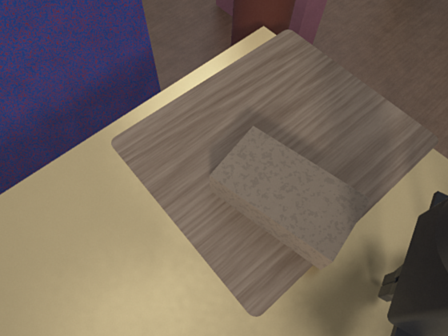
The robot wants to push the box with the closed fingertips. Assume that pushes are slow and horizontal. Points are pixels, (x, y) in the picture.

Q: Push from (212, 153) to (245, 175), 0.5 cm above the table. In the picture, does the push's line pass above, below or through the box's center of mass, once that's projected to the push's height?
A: Through it

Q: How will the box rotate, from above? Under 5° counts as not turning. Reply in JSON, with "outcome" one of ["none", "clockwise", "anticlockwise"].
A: {"outcome": "none"}
